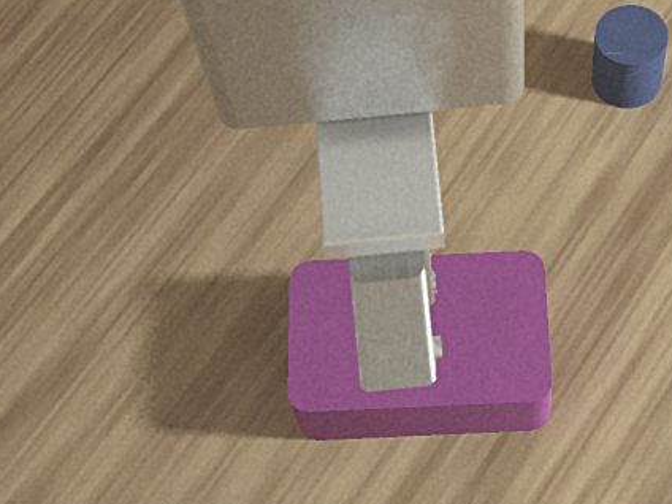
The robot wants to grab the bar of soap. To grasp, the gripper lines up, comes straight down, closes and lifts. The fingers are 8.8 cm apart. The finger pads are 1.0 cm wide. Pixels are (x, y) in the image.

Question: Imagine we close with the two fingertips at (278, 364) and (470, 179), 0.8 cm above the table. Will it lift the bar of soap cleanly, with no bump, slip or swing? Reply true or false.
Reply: false
